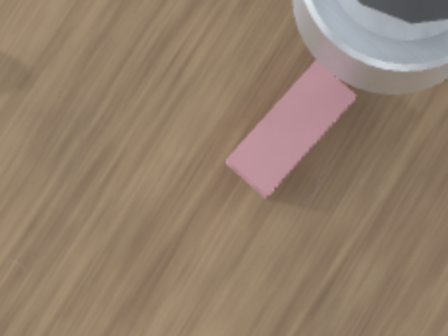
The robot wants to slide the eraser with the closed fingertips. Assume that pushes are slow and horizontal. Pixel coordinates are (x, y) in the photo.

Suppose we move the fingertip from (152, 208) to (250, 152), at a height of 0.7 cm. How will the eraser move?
It slides along with almost no turn.

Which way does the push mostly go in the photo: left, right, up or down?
right
